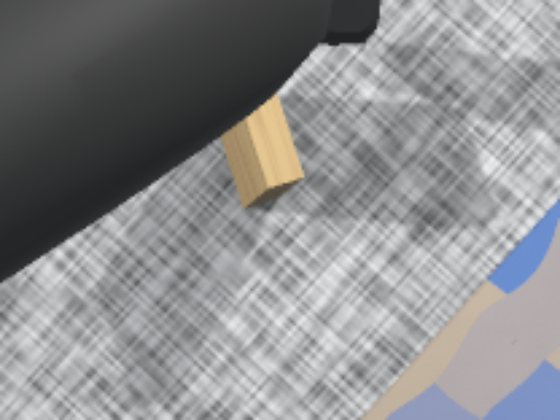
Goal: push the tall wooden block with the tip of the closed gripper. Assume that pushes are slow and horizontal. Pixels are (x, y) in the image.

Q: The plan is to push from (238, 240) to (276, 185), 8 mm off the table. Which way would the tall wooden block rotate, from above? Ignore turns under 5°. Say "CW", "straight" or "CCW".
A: CCW
